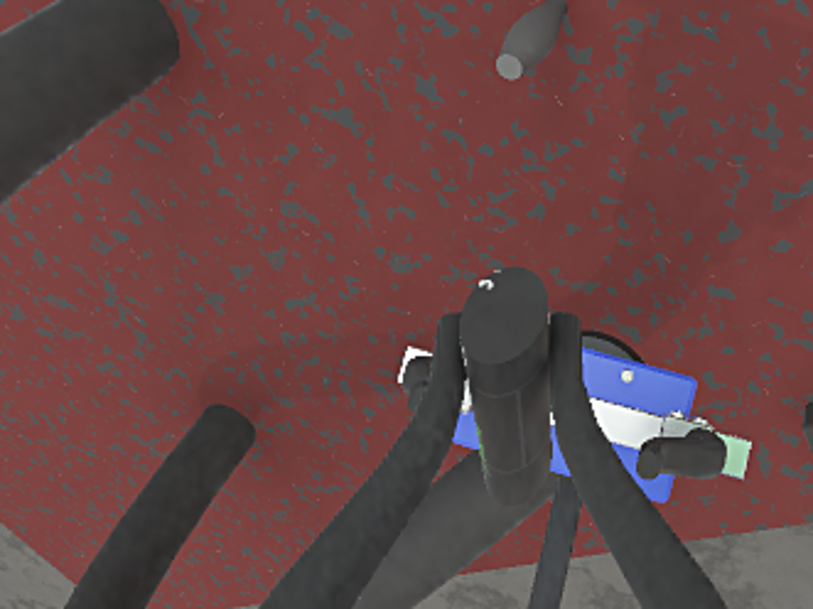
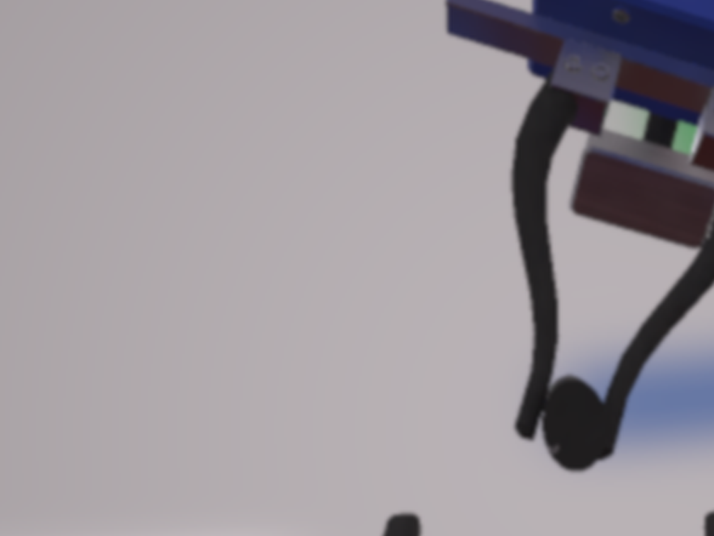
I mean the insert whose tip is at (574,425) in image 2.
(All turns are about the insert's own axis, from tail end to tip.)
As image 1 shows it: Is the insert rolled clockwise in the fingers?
yes

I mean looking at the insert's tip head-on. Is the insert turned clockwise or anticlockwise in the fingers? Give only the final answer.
anticlockwise

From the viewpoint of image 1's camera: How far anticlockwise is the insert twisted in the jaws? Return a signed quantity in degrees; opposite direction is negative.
-20
